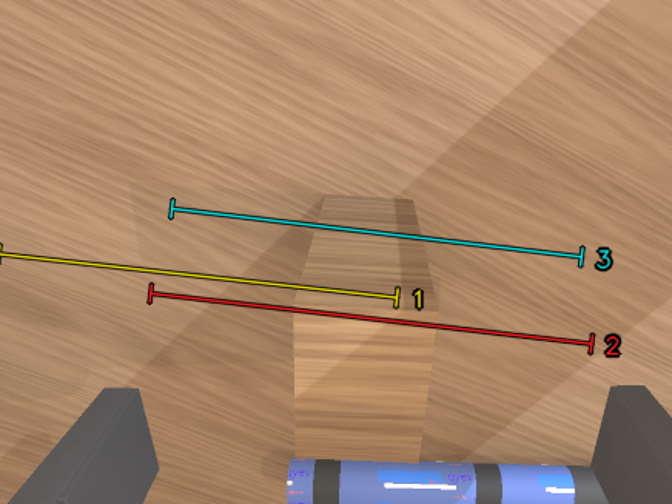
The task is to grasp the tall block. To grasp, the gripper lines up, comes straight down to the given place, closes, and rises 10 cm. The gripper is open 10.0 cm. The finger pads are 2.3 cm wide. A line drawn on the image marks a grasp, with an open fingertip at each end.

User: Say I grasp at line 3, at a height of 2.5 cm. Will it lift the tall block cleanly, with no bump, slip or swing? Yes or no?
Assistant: Yes
